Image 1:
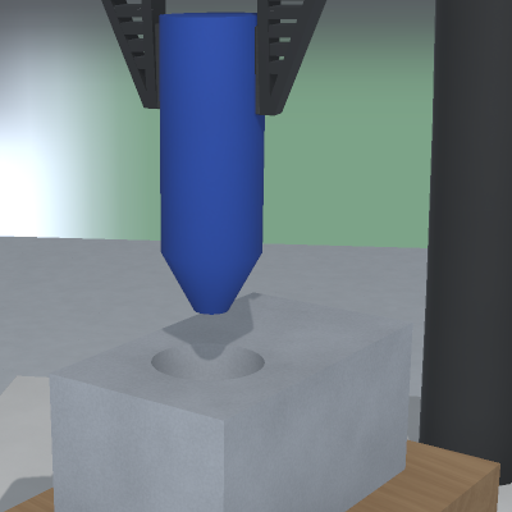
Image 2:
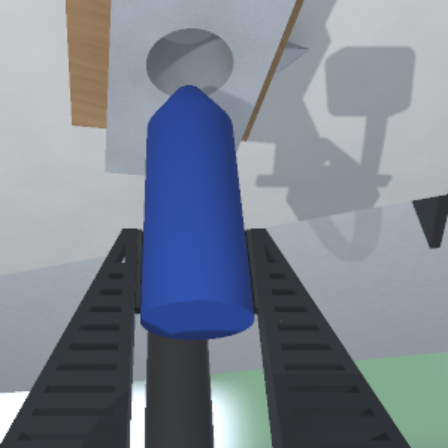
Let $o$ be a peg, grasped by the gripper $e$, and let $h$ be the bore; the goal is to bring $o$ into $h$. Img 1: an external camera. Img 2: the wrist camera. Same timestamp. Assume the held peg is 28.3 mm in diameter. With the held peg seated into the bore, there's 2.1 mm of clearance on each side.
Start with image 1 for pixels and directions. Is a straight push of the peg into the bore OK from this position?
Yes. It's lined up and straight, so slide it straight in.
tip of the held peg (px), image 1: (211, 309)
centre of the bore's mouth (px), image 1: (207, 361)
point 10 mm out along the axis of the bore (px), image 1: (207, 327)
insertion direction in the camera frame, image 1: [0.02, 0.96, 0.28]
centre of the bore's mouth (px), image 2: (189, 66)
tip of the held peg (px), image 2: (188, 95)
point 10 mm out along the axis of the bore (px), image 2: (190, 84)
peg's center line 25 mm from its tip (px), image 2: (190, 150)
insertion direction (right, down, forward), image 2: [0.00, -0.81, 0.59]
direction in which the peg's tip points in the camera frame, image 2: [0.00, -0.81, 0.58]
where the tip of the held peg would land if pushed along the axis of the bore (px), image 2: (187, 67)
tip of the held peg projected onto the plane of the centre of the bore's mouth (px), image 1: (211, 361)
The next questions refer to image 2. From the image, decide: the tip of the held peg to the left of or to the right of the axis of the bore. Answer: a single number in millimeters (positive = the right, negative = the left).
-0.9
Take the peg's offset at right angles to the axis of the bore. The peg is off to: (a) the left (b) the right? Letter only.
a
